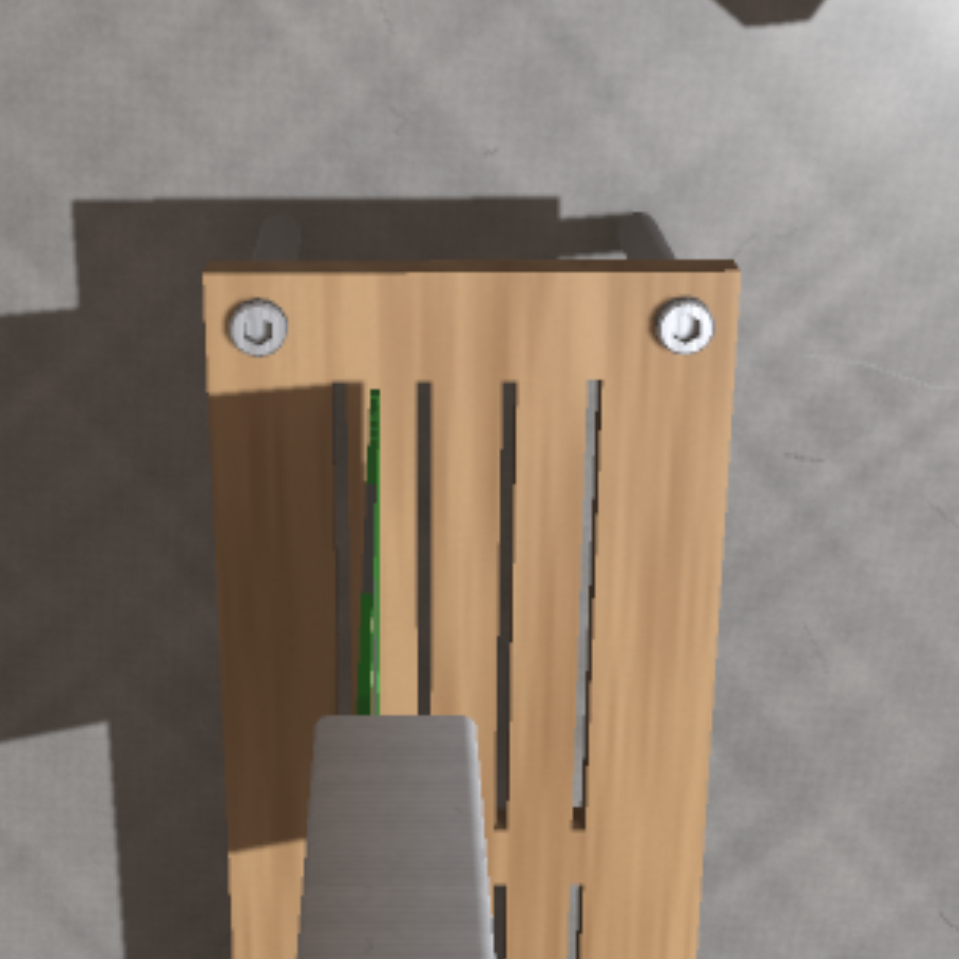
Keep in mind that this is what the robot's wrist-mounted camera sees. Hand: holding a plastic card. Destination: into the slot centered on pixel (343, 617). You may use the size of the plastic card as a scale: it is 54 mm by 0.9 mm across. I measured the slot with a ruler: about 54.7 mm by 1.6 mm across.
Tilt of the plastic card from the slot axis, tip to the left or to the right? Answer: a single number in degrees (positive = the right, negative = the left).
0
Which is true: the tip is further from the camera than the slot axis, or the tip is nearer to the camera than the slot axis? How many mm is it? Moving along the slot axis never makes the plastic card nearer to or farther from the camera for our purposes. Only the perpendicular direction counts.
nearer, 0.7 mm
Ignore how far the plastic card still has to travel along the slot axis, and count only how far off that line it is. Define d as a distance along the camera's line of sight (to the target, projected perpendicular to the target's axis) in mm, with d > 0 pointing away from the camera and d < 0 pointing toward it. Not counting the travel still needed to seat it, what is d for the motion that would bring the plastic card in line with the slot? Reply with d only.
0.7
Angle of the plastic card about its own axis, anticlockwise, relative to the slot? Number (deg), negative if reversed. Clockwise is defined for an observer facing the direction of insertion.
0
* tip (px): [375, 625]
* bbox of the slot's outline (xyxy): [331, 388, 353, 826]
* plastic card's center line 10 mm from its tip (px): [374, 674]
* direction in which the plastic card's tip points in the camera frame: [0.00, -0.33, 0.95]
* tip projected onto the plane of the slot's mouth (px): [376, 613]
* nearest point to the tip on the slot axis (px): [342, 629]
